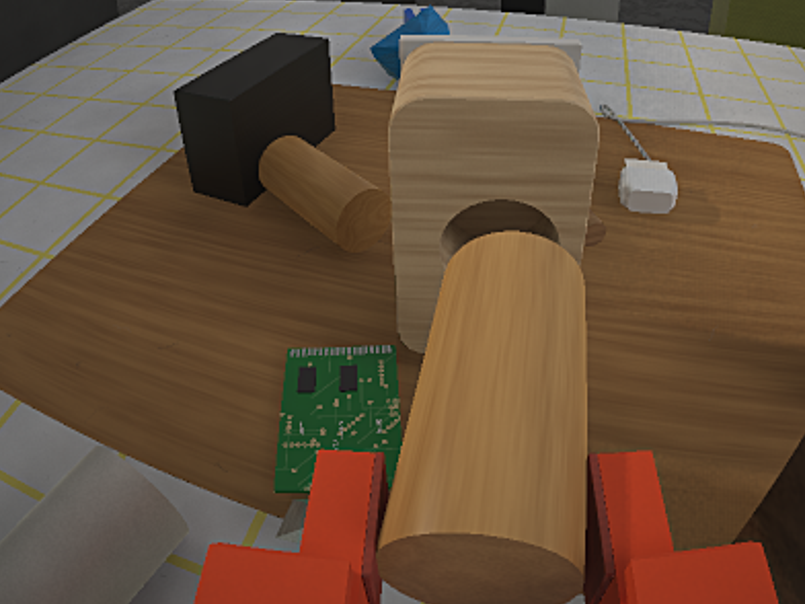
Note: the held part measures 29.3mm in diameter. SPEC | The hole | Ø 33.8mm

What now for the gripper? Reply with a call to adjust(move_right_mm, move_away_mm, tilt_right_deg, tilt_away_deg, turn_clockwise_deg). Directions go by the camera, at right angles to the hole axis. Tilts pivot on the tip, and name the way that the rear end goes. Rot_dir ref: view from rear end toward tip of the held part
adjust(-2.7, 21.7, 7, 1, 0)

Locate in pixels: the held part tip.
[513, 288]

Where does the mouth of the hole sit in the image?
[499, 250]

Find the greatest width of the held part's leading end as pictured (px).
141 px

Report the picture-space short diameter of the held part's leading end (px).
106 px

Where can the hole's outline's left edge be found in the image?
[439, 254]

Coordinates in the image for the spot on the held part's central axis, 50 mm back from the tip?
[488, 499]

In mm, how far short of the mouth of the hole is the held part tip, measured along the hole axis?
41.5 mm

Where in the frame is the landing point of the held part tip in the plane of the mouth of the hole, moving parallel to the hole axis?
[505, 183]

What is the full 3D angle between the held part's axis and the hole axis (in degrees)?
6.8°
